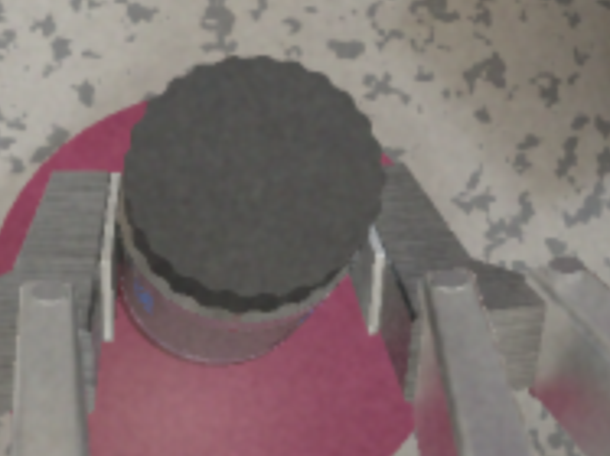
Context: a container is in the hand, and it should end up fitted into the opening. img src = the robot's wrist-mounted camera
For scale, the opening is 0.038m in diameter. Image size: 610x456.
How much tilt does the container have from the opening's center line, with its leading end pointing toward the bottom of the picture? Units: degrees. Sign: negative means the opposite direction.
3
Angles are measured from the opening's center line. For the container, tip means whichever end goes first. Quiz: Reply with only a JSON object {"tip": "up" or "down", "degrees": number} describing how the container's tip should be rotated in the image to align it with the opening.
{"tip": "up", "degrees": 3}
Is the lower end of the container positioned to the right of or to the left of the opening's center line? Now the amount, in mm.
0.0 mm
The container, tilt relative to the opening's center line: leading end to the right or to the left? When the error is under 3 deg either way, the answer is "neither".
neither
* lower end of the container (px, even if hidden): [219, 271]
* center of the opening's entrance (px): [216, 269]
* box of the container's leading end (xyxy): [132, 192, 305, 353]
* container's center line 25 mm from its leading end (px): [231, 238]
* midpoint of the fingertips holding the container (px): [230, 207]
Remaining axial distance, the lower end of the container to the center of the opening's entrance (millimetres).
Hard to tell when looking along the axis: roughly 0 to 15 mm. A look from the side would help.
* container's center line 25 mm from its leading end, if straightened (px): [226, 248]
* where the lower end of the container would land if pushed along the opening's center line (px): [216, 281]
